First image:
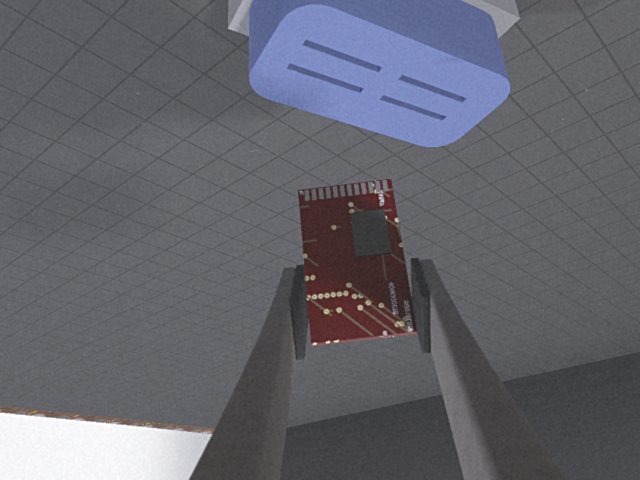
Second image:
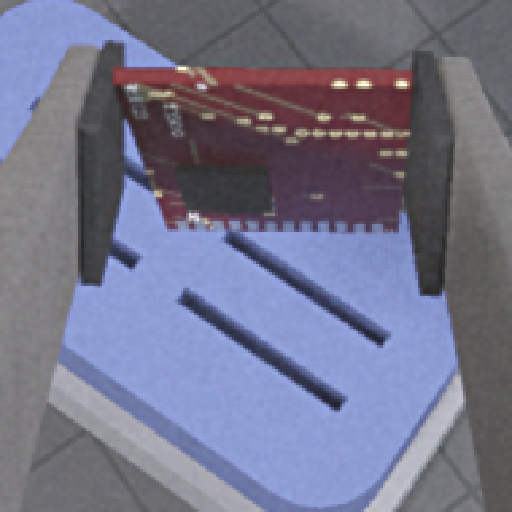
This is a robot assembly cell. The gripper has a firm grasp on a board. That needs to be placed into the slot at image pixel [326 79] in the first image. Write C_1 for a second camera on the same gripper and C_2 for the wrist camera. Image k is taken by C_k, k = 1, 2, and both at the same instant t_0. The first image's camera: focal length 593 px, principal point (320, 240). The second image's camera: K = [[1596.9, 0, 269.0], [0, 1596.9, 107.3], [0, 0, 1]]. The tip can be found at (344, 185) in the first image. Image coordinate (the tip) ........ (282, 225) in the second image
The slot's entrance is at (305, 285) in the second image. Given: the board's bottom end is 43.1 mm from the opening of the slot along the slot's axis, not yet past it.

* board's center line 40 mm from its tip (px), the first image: (361, 319)
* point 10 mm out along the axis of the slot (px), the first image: (328, 103)
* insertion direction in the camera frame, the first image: [-0.05, -0.89, 0.45]
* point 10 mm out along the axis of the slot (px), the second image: (305, 266)
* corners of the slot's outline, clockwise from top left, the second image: (231, 225), (391, 333), (381, 347), (221, 239)
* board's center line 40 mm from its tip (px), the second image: (264, 97)
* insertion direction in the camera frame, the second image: [0.01, 0.36, 0.93]
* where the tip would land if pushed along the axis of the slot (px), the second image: (284, 314)
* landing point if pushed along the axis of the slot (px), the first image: (334, 69)
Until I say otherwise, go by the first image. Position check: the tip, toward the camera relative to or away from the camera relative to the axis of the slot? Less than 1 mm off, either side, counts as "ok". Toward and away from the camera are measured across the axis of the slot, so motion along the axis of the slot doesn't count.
toward
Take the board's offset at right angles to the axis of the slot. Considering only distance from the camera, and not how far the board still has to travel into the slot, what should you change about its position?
Move it farther from the camera
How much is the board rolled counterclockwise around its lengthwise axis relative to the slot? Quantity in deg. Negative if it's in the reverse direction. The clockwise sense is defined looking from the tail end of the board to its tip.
+33
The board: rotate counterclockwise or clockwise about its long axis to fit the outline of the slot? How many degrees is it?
clockwise, 33°
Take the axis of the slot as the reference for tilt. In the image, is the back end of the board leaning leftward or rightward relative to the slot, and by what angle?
Rightward, 2°
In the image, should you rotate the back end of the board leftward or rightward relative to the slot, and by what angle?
Leftward, 2°
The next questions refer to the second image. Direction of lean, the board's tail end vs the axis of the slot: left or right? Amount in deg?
left, 2°
